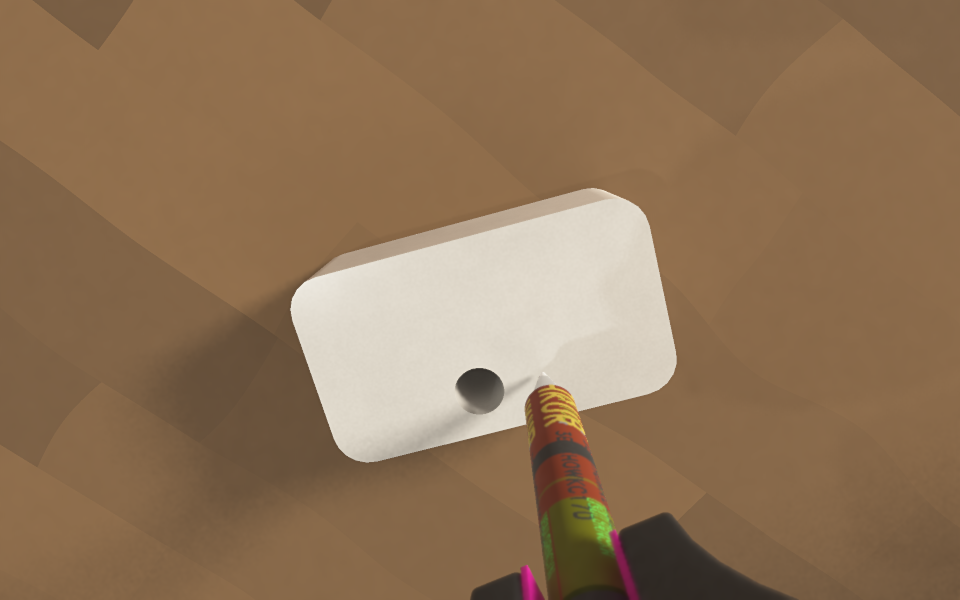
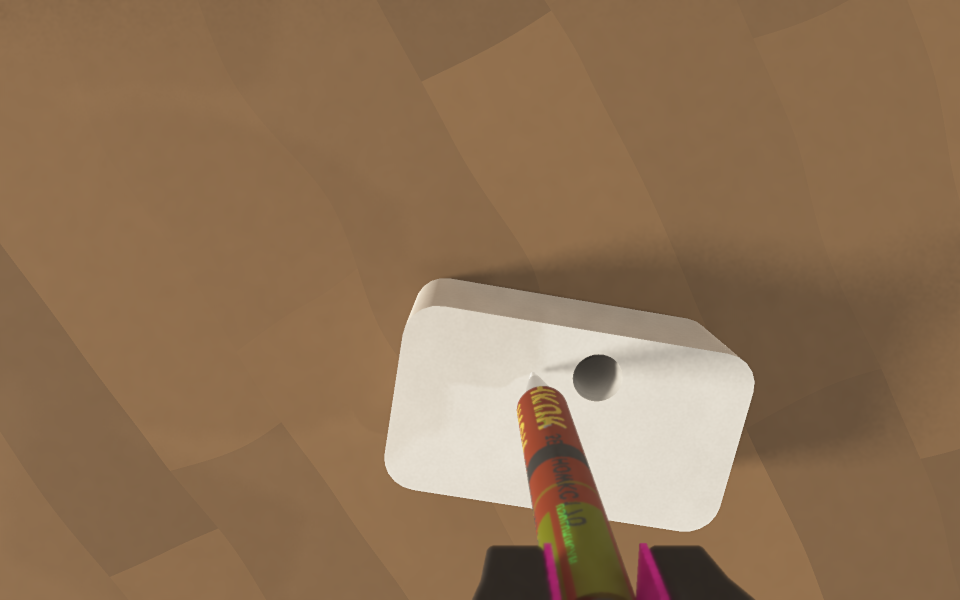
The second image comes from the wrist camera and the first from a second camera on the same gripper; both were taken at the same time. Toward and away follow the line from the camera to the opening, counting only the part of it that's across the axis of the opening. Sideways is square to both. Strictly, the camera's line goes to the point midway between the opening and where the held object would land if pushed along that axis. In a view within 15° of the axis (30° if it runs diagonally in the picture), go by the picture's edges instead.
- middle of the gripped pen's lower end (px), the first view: [542, 373]
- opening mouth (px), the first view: [479, 391]
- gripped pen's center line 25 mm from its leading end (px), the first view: [552, 417]
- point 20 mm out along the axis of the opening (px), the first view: [479, 427]
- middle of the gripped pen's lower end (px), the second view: [533, 373]
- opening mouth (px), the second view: [597, 378]
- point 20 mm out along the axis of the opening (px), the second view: [614, 411]
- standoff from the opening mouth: 1.7 mm
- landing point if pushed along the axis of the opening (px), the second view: [532, 371]
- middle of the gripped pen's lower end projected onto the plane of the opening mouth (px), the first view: [541, 371]
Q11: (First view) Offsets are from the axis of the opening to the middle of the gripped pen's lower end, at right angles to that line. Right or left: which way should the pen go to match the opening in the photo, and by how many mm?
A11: Left, 15.3 mm
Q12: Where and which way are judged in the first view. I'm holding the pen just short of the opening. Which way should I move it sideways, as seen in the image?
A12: Left.
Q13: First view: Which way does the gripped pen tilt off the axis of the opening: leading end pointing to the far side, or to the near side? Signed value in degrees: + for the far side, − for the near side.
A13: 0
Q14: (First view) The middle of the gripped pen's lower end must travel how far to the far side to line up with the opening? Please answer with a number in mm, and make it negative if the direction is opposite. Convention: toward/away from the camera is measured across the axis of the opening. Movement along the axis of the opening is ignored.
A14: 3.1
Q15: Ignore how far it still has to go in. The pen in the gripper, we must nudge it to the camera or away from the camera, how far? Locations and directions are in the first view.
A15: Away from the camera, 3.1 mm.
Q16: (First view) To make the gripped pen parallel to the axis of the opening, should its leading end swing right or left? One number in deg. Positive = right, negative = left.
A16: -1
